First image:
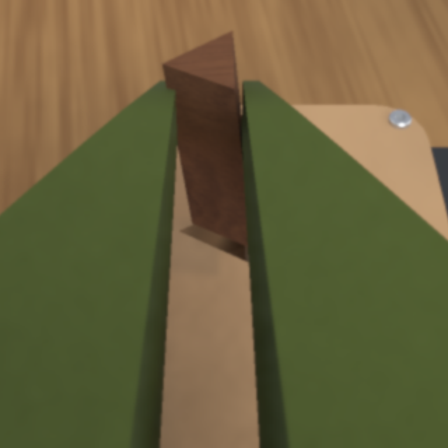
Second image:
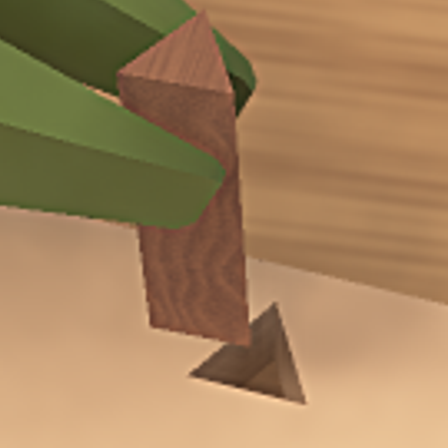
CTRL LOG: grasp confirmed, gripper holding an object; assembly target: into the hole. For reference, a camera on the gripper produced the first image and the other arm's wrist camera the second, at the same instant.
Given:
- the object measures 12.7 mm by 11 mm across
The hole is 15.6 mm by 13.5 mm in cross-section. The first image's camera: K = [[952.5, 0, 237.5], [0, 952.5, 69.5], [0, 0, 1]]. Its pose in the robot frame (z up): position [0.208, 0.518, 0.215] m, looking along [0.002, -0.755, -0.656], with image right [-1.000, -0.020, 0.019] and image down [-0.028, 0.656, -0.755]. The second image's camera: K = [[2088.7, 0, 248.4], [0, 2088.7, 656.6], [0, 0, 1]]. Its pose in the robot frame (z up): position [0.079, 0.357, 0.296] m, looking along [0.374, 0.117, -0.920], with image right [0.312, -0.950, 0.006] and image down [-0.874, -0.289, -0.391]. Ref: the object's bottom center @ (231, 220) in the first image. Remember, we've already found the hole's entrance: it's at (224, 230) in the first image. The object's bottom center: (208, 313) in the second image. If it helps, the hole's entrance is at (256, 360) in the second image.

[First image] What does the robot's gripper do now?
Swing the object's top 5° right and 5° to the far side, pivoting on its bottom. Move the object 1.3 mm left and 5.8 mm to the far side. Then push it straight in.
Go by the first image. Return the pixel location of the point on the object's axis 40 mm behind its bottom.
(210, 68)
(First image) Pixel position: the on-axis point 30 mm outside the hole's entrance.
(226, 120)
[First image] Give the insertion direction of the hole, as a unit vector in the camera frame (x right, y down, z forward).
[-0.02, 0.75, 0.66]
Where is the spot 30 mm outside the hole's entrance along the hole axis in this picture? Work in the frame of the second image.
(259, 221)
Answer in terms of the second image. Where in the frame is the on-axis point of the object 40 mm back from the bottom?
(186, 70)
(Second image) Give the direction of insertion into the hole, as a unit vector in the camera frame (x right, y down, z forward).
[-0.01, 0.39, 0.92]
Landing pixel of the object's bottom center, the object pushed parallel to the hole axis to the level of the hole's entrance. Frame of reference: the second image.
(209, 356)
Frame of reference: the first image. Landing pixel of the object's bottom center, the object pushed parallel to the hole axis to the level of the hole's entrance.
(230, 254)
